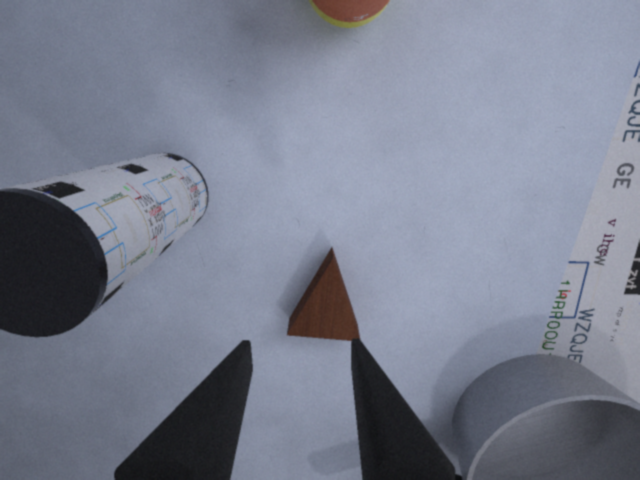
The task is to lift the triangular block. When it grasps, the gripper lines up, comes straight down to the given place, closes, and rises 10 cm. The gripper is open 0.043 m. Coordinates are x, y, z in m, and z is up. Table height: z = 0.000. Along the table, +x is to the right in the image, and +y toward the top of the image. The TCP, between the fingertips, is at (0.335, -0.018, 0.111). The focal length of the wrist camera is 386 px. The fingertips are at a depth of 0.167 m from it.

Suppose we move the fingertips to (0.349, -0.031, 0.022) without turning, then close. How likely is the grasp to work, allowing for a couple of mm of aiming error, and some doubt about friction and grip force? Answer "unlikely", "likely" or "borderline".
borderline

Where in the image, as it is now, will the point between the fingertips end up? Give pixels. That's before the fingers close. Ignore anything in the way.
(328, 292)
